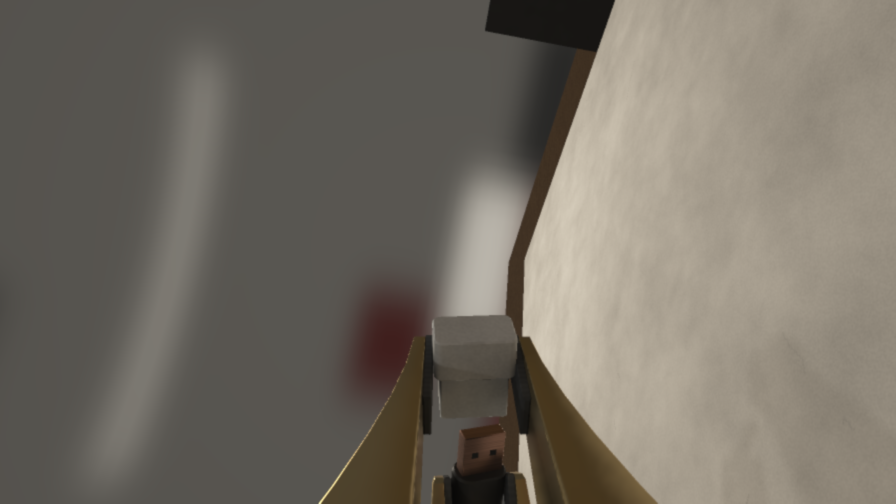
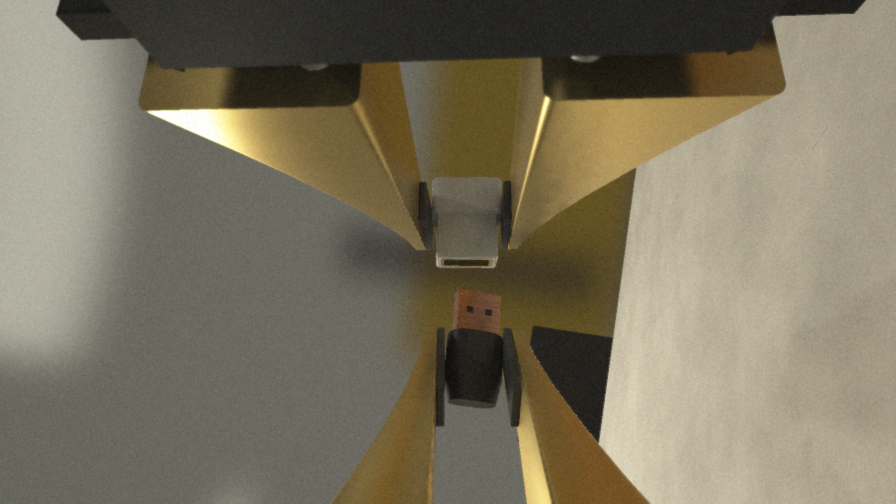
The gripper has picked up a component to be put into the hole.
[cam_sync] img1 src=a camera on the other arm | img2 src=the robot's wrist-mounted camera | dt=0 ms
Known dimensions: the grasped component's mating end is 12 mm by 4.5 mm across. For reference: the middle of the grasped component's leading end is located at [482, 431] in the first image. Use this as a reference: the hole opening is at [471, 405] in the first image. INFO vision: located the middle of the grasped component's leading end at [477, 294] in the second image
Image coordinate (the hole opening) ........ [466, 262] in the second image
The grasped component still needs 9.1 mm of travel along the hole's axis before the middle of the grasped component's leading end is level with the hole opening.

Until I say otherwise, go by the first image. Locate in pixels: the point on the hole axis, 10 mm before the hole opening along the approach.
[471, 435]
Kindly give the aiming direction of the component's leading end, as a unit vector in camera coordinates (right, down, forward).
[0.06, -0.95, -0.30]
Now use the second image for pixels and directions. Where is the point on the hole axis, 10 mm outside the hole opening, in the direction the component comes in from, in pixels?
[466, 296]
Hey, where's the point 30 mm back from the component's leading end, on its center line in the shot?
[471, 403]
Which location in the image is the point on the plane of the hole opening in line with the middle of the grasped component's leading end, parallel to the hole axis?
[477, 263]
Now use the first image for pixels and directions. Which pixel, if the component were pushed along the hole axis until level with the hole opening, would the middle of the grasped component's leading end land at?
[483, 404]
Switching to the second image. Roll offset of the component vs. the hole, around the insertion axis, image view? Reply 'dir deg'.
cw 15
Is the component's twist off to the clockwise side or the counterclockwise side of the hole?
clockwise
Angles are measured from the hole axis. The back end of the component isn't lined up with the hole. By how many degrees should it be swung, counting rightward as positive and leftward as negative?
+4°
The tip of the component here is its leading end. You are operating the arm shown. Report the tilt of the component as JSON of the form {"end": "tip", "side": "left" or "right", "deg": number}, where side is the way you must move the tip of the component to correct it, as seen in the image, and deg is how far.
{"end": "tip", "side": "left", "deg": 4}
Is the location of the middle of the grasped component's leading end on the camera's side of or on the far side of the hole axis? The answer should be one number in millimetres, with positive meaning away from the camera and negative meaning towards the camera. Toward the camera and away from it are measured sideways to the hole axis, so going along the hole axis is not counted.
0.6
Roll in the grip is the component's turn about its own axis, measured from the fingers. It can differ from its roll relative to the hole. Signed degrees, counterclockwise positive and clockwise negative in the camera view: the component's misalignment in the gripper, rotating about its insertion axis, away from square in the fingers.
-16°
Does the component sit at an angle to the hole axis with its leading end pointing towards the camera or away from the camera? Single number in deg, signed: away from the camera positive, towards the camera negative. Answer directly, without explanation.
7
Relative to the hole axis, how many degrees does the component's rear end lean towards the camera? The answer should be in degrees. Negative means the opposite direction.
7
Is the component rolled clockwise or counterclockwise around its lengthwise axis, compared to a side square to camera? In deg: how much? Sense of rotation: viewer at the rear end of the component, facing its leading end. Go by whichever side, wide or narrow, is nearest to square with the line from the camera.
Clockwise, 17°
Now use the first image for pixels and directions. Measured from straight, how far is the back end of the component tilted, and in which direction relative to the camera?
7°, toward the camera
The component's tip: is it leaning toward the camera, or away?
away
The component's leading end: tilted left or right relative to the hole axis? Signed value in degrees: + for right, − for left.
3
